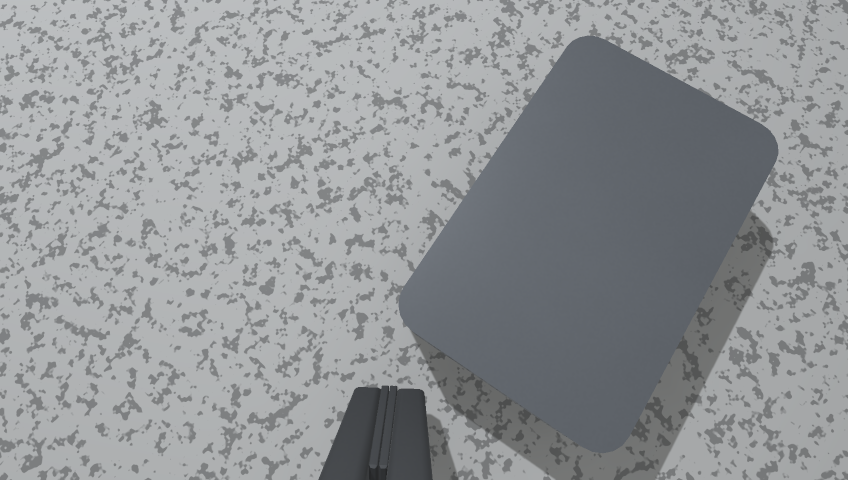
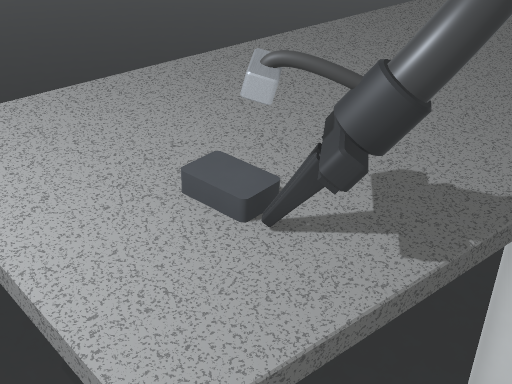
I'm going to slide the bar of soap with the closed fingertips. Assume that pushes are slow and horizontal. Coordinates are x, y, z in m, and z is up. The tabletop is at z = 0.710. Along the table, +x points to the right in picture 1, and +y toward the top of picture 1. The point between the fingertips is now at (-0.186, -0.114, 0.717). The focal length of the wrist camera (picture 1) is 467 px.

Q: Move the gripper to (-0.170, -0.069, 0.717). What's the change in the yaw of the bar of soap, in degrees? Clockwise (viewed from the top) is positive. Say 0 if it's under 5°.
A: 24

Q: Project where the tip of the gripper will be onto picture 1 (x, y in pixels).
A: (450, 229)

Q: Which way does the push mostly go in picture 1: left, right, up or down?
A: up

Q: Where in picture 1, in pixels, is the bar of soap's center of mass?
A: (577, 235)
